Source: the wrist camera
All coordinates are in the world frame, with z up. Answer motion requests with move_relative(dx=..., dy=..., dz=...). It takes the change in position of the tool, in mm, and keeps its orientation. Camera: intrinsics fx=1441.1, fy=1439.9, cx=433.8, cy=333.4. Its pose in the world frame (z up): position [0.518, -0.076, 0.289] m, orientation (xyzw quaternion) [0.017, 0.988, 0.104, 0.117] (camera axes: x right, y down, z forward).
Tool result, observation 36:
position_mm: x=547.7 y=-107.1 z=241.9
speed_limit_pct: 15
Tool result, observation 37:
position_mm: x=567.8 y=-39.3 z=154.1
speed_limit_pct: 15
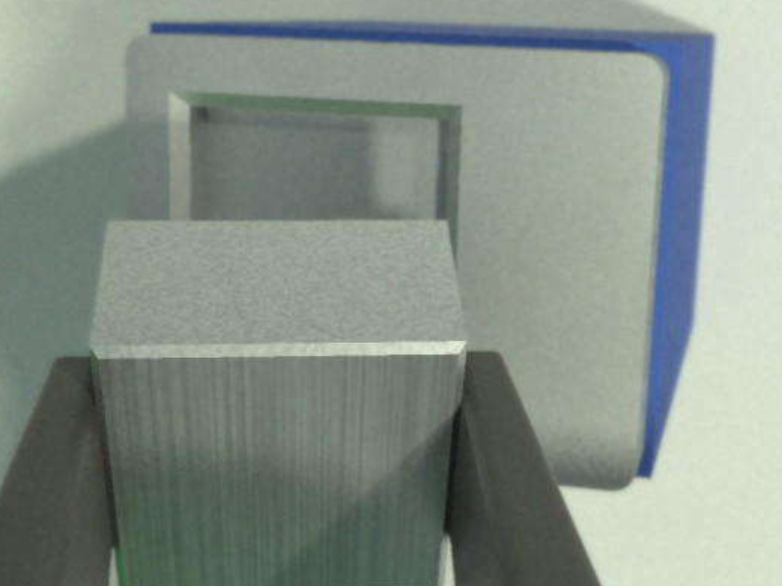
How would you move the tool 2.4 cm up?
move_relative(dx=0.0, dy=0.0, dz=24.0)
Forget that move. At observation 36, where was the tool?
x=547.7 y=-107.1 z=241.9
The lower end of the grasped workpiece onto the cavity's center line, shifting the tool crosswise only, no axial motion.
move_relative(dx=6.5, dy=-5.7, dz=0.0)
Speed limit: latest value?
15%
